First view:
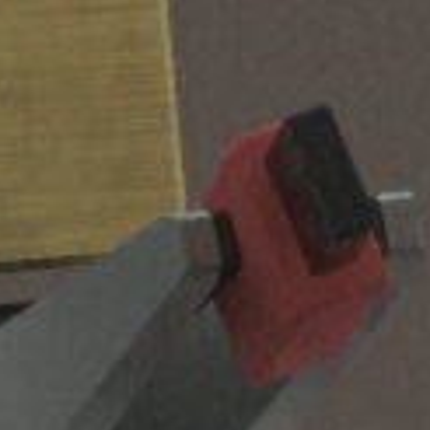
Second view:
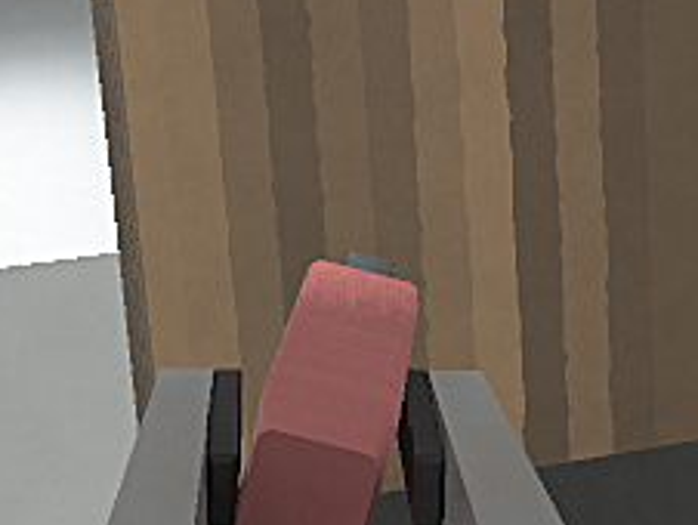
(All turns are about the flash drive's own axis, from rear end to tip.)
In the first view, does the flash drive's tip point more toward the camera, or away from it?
Toward
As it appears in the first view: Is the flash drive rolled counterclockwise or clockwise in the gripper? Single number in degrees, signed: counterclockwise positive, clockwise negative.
12
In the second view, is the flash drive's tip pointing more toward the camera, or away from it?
Away
